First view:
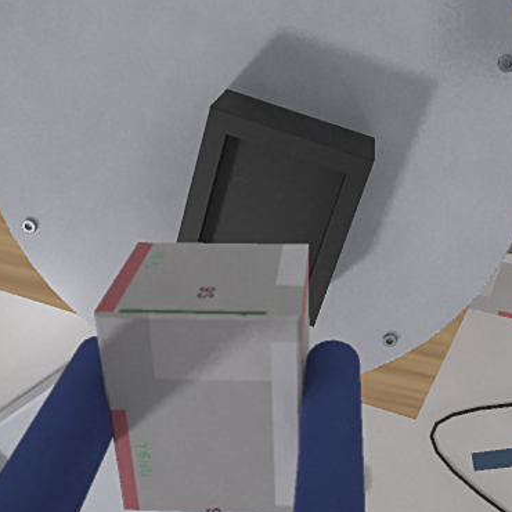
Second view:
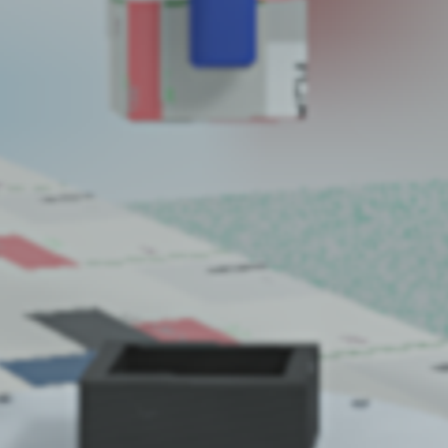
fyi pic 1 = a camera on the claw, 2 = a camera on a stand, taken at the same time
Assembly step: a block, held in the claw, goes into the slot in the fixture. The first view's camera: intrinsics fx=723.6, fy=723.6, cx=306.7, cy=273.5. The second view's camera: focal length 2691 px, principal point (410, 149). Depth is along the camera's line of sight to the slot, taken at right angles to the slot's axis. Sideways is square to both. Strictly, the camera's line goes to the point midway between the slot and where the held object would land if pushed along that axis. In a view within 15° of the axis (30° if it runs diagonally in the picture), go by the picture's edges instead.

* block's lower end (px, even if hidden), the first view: (229, 334)
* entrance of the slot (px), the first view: (265, 224)
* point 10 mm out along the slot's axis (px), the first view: (259, 238)
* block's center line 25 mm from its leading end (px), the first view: (208, 411)
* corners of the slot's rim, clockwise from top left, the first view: (225, 134), (346, 173), (300, 305), (190, 270)
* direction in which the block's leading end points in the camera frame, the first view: [0.05, -0.44, 0.90]
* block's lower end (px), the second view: (204, 115)
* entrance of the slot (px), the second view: (202, 360)
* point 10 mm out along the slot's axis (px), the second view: (202, 318)
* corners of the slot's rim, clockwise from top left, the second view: (125, 344), (295, 346), (284, 377), (104, 375)
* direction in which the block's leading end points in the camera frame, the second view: [0.00, 1.00, 0.10]
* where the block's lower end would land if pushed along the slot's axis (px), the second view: (206, 359)
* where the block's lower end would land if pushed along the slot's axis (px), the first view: (268, 228)

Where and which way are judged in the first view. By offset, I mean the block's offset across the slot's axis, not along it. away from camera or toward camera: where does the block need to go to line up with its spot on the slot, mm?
toward camera, 1 mm

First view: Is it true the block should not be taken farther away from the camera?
Yes

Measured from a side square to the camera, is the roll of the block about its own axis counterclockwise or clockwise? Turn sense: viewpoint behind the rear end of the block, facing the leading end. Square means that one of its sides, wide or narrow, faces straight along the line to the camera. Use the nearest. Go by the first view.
counterclockwise

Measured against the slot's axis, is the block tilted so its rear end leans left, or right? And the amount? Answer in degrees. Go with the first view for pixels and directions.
right, 3°

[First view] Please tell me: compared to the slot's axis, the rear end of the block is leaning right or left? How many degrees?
right, 3°

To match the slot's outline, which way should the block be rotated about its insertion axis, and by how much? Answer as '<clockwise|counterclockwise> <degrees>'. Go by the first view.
clockwise 18

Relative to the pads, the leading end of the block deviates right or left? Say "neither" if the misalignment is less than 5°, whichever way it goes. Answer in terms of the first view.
neither

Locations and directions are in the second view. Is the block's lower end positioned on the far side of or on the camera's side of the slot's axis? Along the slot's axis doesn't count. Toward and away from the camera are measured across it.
far side

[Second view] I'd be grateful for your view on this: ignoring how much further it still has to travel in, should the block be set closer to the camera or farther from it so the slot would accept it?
closer
